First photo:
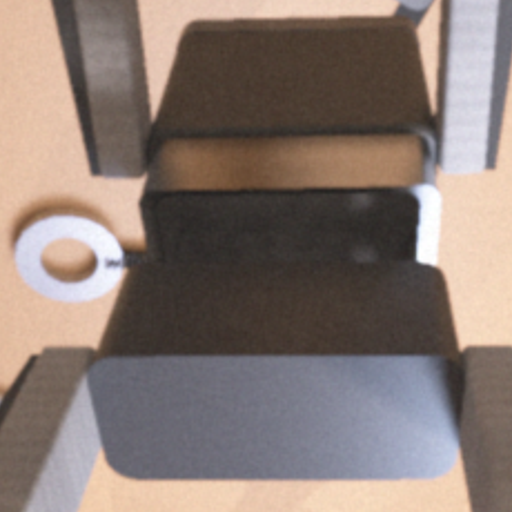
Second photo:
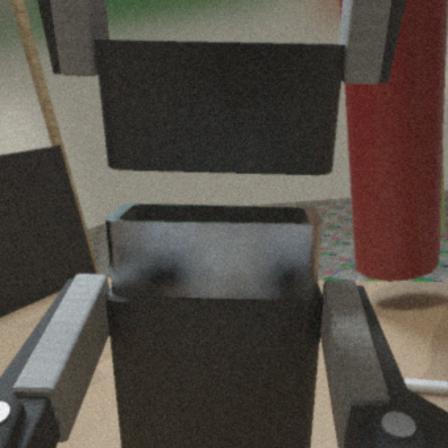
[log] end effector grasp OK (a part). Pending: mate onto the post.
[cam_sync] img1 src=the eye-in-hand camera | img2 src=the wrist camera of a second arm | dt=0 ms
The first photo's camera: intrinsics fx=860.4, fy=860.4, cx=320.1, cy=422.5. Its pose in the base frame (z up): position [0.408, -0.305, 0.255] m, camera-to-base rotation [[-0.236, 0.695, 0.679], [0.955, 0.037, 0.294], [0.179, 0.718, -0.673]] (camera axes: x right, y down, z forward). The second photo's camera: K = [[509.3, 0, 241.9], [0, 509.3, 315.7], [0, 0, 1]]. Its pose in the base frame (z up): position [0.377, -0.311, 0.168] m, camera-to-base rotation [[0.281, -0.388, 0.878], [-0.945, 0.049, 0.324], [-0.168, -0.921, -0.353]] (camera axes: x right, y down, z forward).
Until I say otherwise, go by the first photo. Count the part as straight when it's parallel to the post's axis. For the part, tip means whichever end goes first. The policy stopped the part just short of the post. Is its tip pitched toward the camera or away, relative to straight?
Its tip is pitched away from the camera.
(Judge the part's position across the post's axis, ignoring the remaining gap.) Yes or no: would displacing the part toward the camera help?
Yes
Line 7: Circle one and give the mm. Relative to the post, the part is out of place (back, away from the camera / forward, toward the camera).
Back, away from the camera, 7.7 mm
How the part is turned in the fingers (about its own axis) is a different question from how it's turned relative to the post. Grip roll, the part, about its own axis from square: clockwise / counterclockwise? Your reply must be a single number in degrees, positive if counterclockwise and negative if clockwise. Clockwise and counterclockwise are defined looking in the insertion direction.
0
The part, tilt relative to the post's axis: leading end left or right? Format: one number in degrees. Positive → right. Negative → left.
1
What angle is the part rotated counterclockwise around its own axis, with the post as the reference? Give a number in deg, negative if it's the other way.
0
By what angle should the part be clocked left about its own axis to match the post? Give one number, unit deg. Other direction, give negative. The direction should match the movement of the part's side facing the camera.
0
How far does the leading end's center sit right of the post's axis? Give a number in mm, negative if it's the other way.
0.0
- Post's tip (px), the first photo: [290, 240]
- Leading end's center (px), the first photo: [285, 321]
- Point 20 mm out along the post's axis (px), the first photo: [285, 327]
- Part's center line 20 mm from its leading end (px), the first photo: [278, 410]
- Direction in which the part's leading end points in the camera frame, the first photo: [0.01, -0.64, 0.77]
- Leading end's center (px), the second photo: [222, 162]
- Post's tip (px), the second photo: [216, 213]
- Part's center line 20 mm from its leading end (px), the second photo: [221, 55]
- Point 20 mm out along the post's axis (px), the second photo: [215, 107]
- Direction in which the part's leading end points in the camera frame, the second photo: [-0.02, 0.88, 0.48]
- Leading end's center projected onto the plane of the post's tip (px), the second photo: [222, 205]
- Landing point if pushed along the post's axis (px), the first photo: [287, 285]
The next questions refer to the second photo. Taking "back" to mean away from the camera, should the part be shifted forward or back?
forward
